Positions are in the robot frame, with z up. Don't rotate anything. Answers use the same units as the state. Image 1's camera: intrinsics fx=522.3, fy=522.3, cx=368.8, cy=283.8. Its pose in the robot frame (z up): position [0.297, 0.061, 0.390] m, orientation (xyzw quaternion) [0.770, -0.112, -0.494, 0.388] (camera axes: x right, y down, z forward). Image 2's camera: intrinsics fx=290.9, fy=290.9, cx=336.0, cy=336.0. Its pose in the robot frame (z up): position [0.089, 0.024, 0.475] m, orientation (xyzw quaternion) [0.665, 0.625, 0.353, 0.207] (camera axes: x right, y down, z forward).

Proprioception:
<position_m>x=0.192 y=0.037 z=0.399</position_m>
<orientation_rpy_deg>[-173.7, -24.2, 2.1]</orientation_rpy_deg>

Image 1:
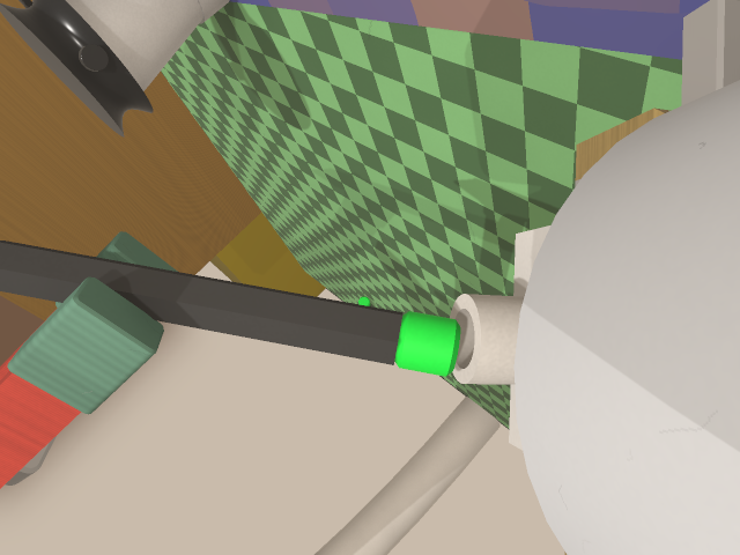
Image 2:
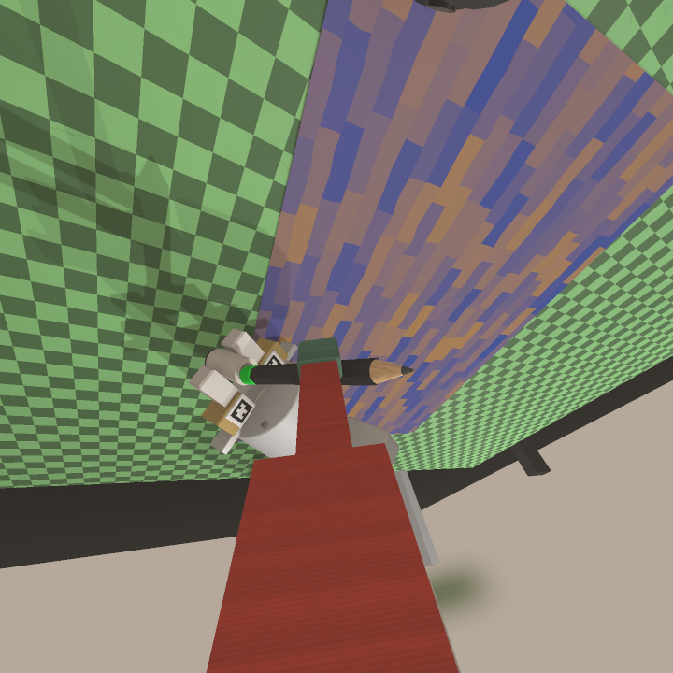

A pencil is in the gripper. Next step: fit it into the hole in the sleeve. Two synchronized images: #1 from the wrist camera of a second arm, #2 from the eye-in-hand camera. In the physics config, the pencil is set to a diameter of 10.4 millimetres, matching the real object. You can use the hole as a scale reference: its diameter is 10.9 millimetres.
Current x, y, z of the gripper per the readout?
x=0.192 y=0.037 z=0.399
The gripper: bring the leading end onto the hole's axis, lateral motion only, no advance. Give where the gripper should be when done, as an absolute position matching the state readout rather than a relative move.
x=0.191 y=0.038 z=0.398
